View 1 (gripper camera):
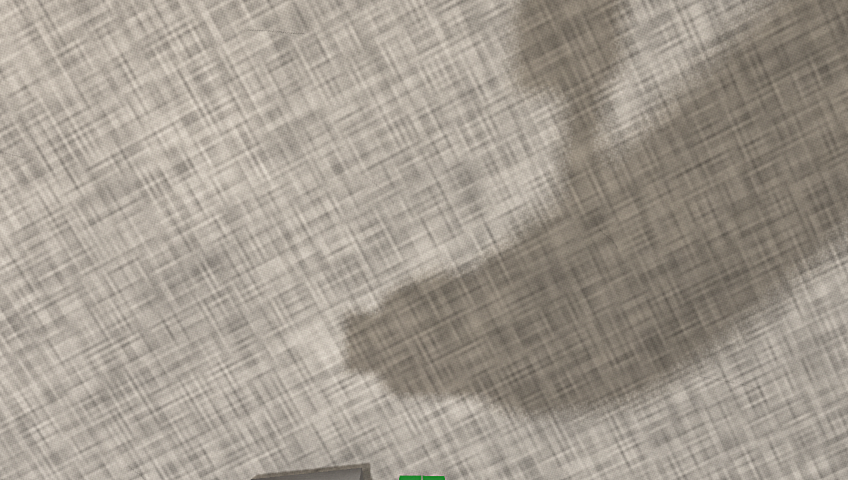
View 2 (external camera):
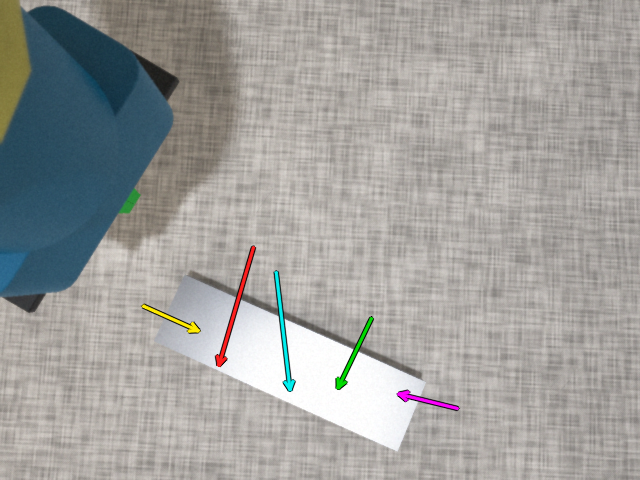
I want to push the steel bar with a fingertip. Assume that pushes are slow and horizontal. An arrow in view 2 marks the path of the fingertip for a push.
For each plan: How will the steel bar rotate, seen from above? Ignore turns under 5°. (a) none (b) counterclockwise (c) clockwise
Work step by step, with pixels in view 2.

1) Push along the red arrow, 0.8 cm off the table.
Center of mass: [290, 360]
Path: [253, 247] to [219, 364]
Looking along the push, its line passes 4.1 cm right of the center of mass.
Pushing on the right turns it counterclockwise.
Answer: b
